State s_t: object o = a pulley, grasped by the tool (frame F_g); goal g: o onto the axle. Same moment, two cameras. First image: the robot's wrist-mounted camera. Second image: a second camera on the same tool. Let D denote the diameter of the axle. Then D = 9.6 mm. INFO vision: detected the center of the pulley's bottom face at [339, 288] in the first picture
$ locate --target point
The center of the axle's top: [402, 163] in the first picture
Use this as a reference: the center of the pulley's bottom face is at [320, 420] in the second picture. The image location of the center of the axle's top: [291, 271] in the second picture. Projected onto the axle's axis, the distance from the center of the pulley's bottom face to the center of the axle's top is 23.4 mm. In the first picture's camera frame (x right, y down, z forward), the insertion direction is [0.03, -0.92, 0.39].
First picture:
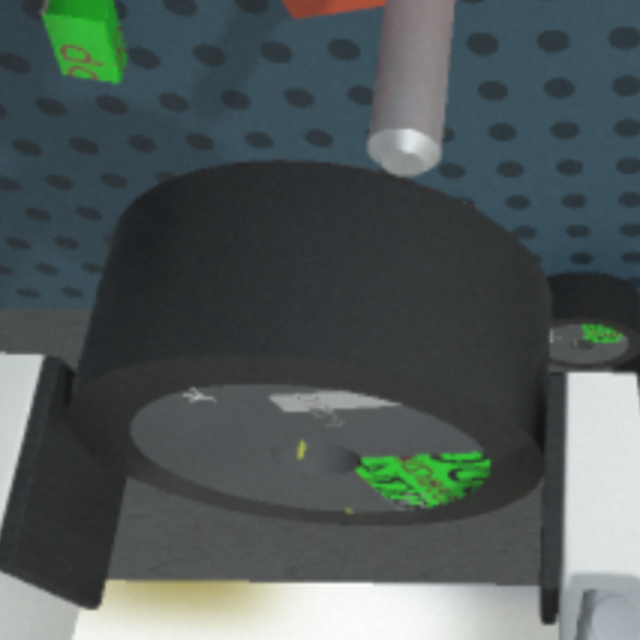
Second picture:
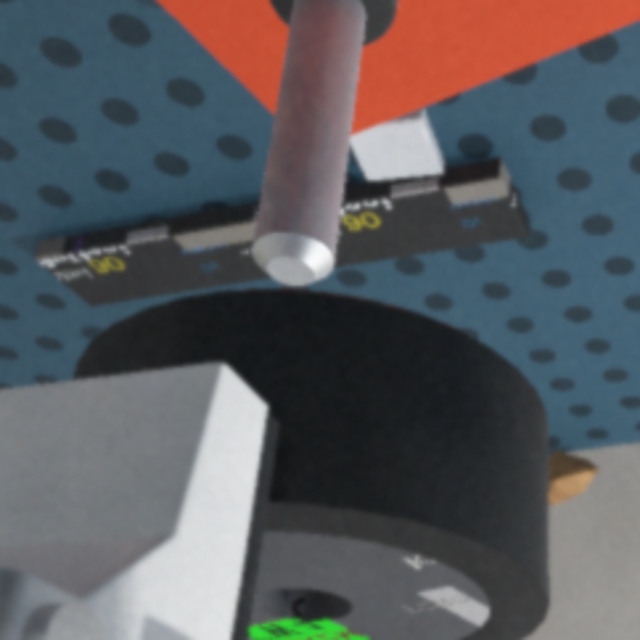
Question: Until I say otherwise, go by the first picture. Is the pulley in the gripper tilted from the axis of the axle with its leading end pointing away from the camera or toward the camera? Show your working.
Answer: If it were straight, the pulley would be seen about 63° from end-on
It's seen about 61° from end-on
Its back end leans 63 - 61 = 2° toward the camera, so its leading end points away from the camera
So: away
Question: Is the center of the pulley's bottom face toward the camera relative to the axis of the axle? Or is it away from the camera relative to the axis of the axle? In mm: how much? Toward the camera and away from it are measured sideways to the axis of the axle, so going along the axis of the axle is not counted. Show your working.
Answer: The first picture: leading end at [339, 288], axle at [402, 163]
The second picture: leading end at [320, 420], axle at [291, 271]
Let g be the gap along the axis, d the offset away from the first picture's camera, and s the offset to the right in the first picture
s ≈ -5.8 mm
In the first picture it looks 14.8 mm out along the axis: 0.82 g + 0.57 d + 0.01 s = 14.8
In the second picture it looks 5.2 mm across the axis (right is positive): -0.94 d + 0.34 s = 5.2
Solving: g = 23.4 mm, d = -7.6 mm
So: toward, 7.6 mm
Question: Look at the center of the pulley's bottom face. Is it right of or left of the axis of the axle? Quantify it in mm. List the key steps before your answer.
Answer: Leading end at [339, 288], axle at [402, 163]
Gap along the axis ≈ 23.4 mm
Pushed straight on, it lands at [361, 121]
Its miss has a component of 46.4 px left
Scale that way ≈ 8.02 px/mm
Offset = 46.4 / 8.02 = 5.8 mm
So: left, 5.8 mm
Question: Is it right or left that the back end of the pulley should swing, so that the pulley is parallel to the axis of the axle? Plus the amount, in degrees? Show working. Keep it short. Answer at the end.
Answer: Leading end at [339, 288]
20 mm back along its center line: [316, 452]
If it were straight, that would be at [318, 454]
The difference has a component of 2.0 px left
At about 9.66 px/mm, that's 2.0 / 9.66 = 0.2 mm
Its back end leans asin(0.2 / 20) = 1° that way, so its leading end points right
So: right, 1°
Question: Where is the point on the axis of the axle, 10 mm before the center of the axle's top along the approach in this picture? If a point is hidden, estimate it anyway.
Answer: [395, 229]
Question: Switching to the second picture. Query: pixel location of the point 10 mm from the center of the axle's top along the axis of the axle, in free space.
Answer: [280, 342]
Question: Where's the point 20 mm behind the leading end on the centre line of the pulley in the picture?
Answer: [303, 598]
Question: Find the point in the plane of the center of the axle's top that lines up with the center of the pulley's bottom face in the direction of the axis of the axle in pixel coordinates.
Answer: [343, 240]
